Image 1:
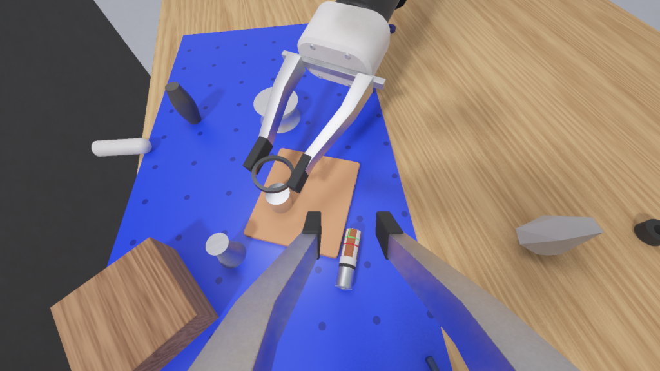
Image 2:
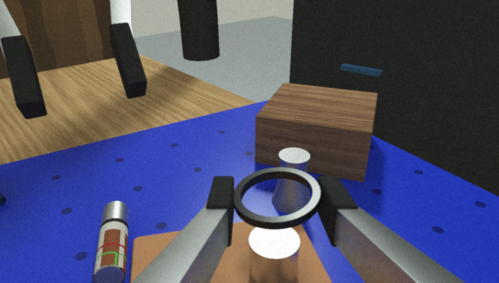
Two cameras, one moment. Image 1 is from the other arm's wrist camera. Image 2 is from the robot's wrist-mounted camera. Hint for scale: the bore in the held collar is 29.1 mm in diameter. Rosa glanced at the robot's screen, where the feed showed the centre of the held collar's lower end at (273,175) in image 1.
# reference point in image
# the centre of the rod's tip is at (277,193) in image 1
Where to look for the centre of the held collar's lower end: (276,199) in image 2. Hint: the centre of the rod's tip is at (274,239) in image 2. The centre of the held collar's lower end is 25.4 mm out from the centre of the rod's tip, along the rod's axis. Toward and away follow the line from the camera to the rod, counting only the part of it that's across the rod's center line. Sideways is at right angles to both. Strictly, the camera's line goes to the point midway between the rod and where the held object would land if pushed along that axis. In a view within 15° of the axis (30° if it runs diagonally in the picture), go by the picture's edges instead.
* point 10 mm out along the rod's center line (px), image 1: (274,188)
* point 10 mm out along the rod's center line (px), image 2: (275,222)
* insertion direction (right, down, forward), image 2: [0.00, 0.89, 0.46]
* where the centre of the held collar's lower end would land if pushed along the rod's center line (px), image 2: (274,246)
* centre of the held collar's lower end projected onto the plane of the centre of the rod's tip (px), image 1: (280,189)
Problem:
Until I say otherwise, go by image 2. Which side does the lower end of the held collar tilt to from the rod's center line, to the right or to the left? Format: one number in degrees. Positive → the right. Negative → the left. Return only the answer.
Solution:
6
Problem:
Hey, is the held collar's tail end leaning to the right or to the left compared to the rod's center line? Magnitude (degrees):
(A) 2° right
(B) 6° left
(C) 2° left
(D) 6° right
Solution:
B
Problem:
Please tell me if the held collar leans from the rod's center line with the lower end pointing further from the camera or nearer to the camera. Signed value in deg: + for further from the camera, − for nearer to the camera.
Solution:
3
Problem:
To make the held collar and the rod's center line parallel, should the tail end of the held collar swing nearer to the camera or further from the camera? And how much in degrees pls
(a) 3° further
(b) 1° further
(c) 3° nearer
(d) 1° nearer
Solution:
a
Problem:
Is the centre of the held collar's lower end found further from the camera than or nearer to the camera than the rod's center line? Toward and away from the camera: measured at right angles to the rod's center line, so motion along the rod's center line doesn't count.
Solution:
nearer
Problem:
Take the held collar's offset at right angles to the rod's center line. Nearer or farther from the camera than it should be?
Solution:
nearer
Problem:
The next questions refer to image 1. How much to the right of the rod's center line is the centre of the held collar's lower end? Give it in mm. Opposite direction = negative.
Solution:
4
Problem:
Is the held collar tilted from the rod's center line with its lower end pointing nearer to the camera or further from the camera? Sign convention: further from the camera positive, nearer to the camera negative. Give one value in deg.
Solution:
4
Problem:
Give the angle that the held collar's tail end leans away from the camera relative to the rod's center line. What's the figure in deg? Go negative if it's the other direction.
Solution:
-4
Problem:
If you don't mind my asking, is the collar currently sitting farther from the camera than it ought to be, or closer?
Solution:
farther
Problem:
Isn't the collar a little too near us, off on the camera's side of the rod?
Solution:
No
